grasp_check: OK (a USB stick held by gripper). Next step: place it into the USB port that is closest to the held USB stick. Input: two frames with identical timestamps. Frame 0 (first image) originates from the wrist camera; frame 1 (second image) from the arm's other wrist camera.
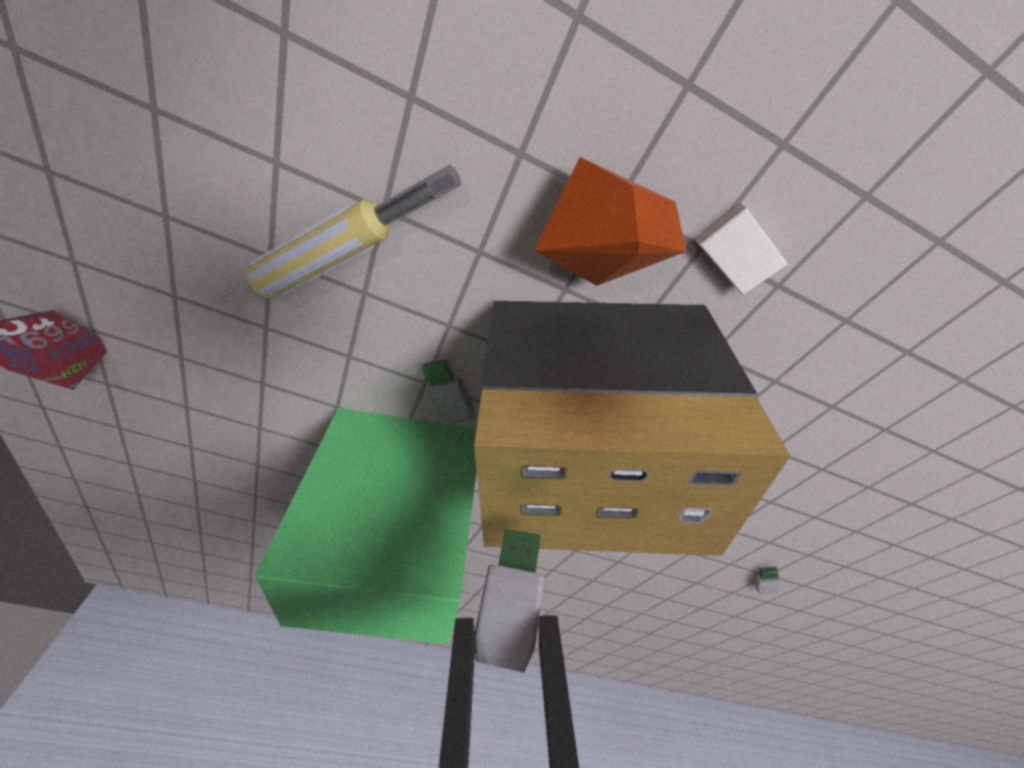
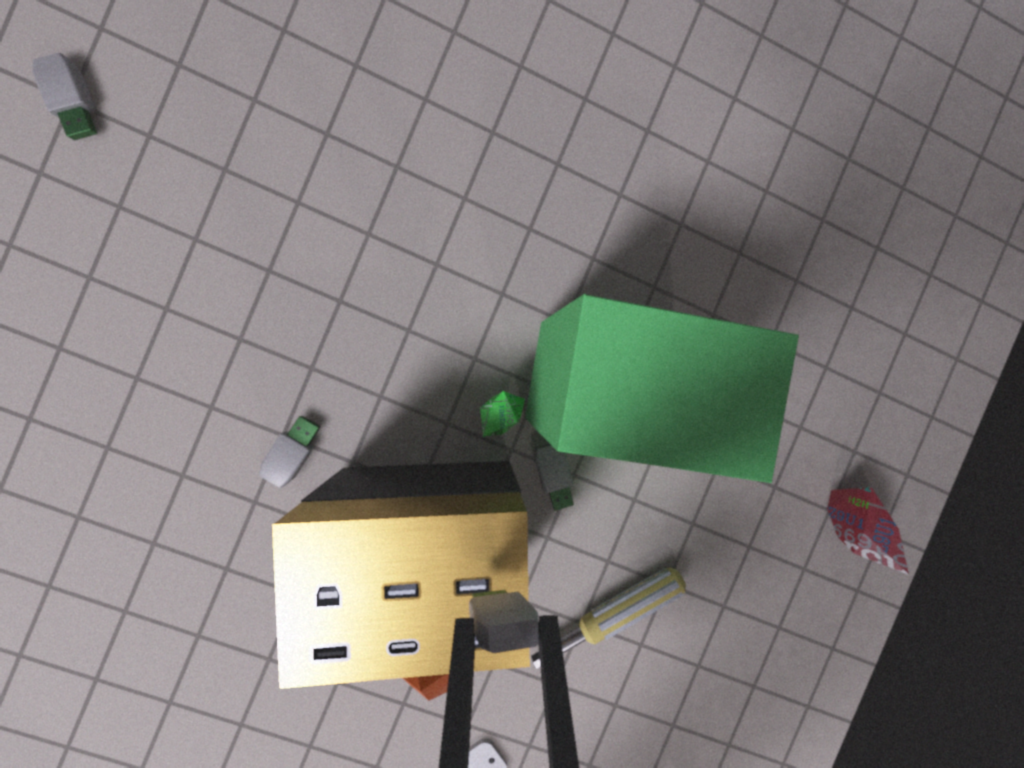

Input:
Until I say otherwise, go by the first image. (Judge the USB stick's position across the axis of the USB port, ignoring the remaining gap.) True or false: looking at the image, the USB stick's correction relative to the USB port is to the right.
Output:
True

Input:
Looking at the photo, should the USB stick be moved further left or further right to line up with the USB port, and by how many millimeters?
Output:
Further right, 6.0 mm

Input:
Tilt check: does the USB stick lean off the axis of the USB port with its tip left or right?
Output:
right

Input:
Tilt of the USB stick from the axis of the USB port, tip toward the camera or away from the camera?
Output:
toward

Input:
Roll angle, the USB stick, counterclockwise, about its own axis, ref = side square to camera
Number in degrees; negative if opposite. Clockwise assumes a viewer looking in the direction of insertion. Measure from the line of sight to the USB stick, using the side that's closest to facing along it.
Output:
3

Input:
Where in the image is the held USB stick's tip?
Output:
(523, 533)

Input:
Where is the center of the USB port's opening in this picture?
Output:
(540, 510)

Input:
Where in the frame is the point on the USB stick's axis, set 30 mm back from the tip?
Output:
(505, 636)

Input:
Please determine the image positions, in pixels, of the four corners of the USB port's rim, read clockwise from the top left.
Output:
(522, 505), (559, 506), (558, 514), (522, 513)

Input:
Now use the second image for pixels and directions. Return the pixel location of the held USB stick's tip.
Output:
(489, 598)

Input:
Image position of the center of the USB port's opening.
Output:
(472, 586)

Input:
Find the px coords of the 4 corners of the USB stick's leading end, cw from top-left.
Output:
(472, 593), (505, 589), (506, 602), (472, 607)

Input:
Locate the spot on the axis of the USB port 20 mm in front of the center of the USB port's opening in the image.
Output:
(472, 618)

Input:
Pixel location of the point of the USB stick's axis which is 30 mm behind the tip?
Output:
(507, 626)

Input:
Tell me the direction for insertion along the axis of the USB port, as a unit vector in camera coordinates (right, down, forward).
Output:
[-0.09, -0.04, 0.99]

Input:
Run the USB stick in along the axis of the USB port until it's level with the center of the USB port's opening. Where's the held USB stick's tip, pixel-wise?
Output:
(488, 585)

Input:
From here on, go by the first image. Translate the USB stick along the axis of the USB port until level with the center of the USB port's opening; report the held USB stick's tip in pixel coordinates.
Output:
(523, 509)
